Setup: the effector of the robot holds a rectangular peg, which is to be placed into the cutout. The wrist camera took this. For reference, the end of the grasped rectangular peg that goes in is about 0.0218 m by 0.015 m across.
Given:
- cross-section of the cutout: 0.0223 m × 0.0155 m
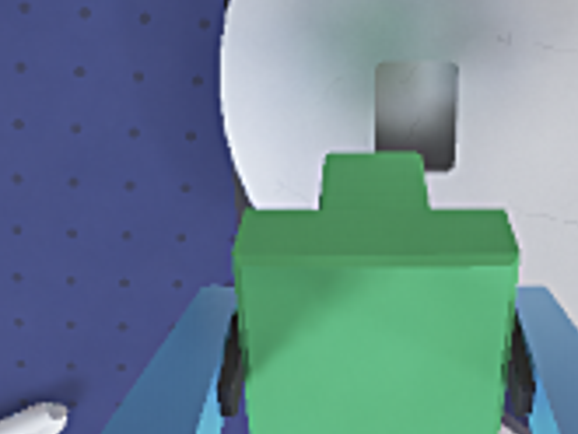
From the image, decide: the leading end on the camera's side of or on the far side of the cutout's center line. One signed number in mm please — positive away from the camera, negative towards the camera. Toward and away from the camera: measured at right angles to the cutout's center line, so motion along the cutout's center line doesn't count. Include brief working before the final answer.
Leading end at (372, 213), cutout at (416, 118)
Gap along the axis ≈ 28.0 mm
Pushed straight in, it lands at (373, 144)
Its miss has a component of 23.3 px away from the camera
Scale that way ≈ 4.9 px/mm
Offset = 23.3 / 4.9 = 4.8 mm
Final answer: 4.8
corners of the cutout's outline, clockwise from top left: (375, 61), (459, 61), (454, 172), (374, 172)
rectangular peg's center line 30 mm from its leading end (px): (375, 325)
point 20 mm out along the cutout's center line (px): (422, 162)
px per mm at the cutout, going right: 5.3
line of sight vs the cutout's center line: 21°
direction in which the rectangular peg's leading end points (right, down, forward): [0.00, -0.28, 0.96]
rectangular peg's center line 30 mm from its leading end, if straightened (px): (372, 325)
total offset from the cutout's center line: 9.7 mm
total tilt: 1°
